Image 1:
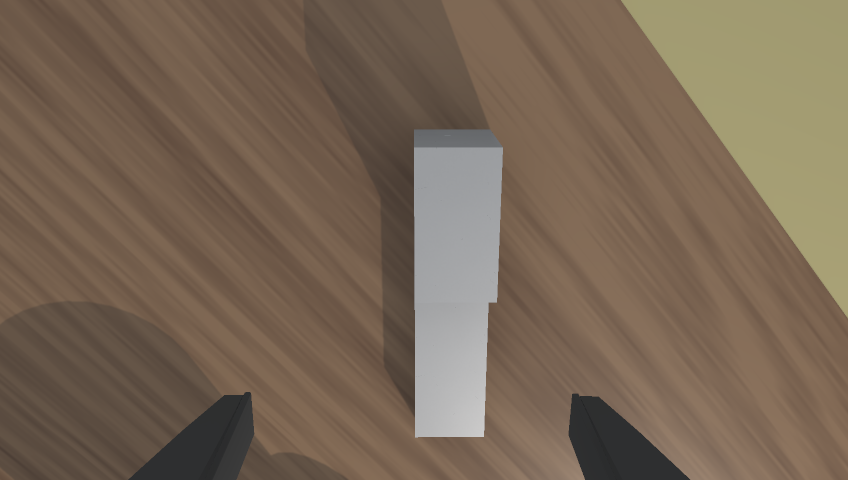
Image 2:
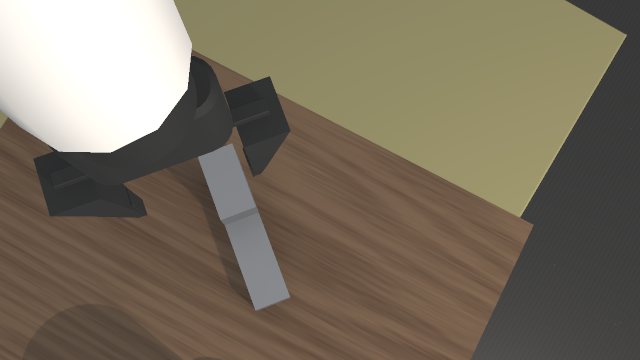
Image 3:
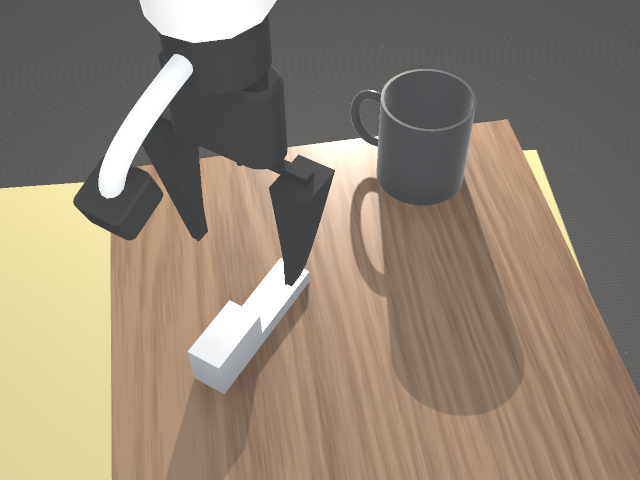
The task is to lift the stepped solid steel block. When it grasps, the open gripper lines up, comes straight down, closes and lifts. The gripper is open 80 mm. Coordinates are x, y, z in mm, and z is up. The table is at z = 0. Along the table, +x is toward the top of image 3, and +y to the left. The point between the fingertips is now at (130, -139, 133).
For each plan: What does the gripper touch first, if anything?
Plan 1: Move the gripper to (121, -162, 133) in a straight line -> Nothing
